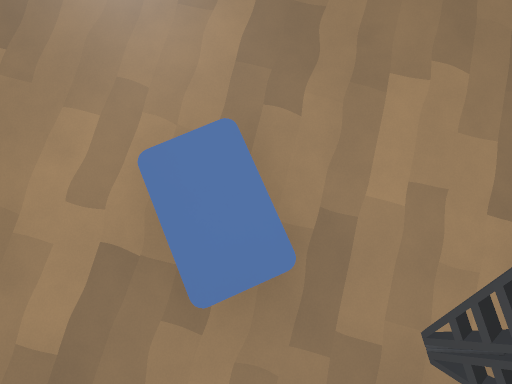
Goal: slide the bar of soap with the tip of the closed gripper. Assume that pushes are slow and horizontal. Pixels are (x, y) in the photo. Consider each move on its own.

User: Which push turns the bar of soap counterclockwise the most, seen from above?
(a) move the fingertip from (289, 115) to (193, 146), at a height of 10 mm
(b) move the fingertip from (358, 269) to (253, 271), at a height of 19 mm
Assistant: (a)
